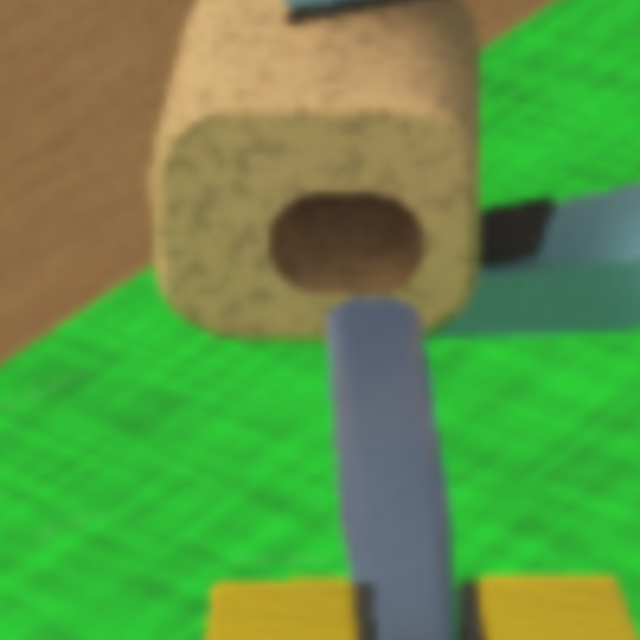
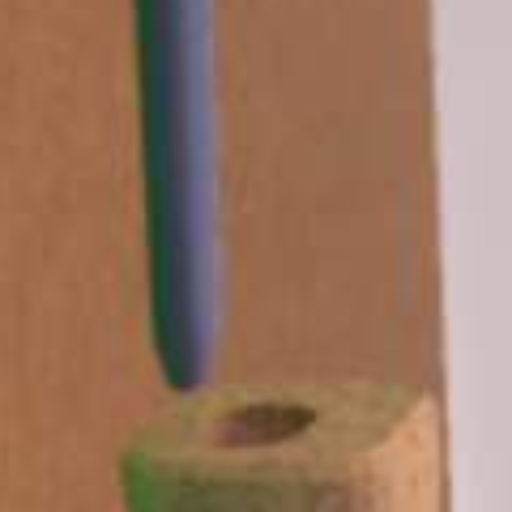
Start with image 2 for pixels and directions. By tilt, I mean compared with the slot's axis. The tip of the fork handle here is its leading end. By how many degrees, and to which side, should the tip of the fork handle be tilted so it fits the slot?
3° to the right

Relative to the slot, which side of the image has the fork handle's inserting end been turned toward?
Left

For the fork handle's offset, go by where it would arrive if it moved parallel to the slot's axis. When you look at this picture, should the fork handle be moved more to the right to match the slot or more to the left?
right

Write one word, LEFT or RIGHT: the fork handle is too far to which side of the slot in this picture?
LEFT

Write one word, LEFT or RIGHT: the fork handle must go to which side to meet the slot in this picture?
RIGHT

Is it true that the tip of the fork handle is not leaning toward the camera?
Yes

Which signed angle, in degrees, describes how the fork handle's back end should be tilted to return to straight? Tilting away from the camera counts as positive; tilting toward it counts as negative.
+5°
